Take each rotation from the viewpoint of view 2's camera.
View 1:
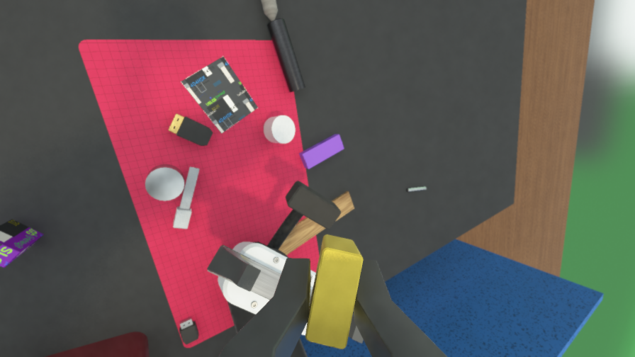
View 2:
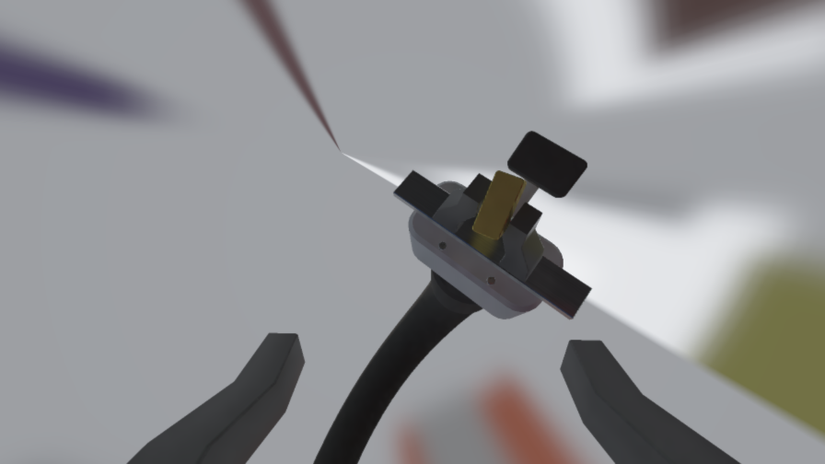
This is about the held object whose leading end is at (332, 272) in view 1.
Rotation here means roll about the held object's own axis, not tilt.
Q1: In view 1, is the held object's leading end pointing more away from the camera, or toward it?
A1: away

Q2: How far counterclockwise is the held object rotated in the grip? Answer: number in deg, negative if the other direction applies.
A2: 11
